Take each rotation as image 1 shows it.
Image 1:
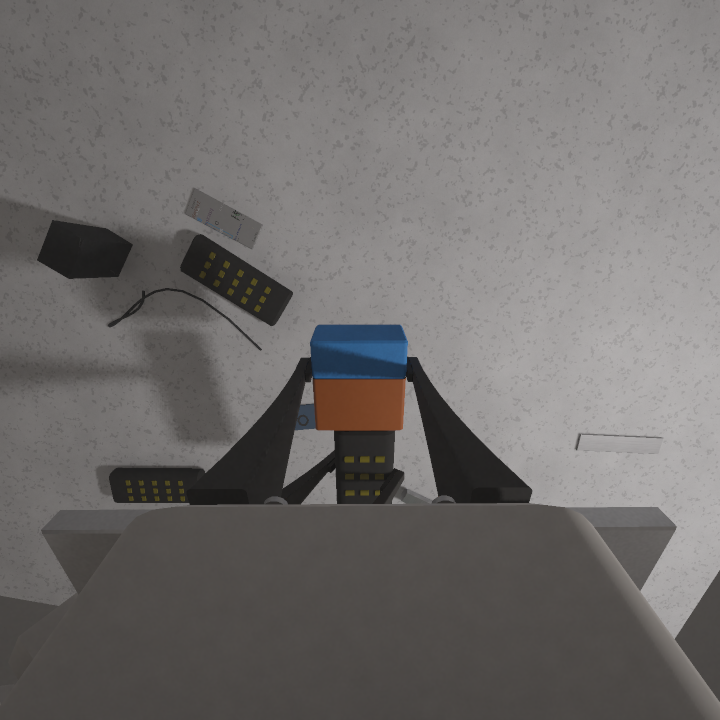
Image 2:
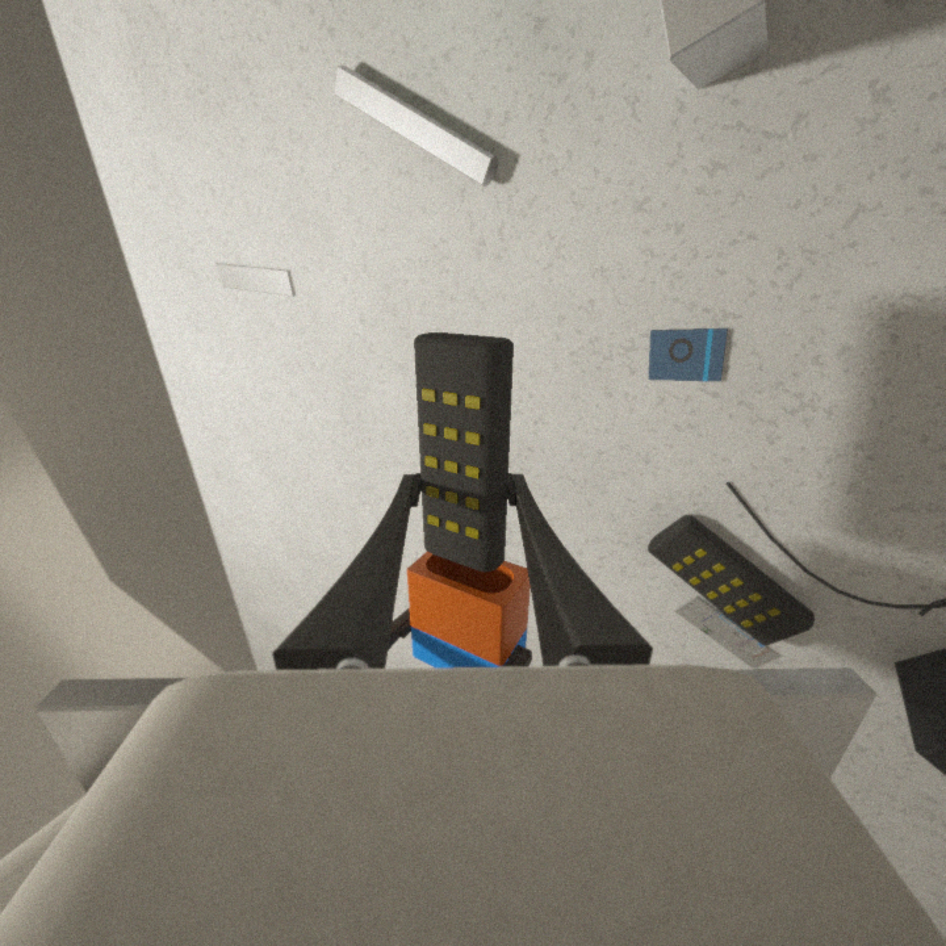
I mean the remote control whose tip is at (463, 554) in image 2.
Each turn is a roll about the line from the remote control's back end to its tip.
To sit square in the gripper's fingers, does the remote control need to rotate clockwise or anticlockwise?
Clockwise

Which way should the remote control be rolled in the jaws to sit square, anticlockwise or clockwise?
Clockwise
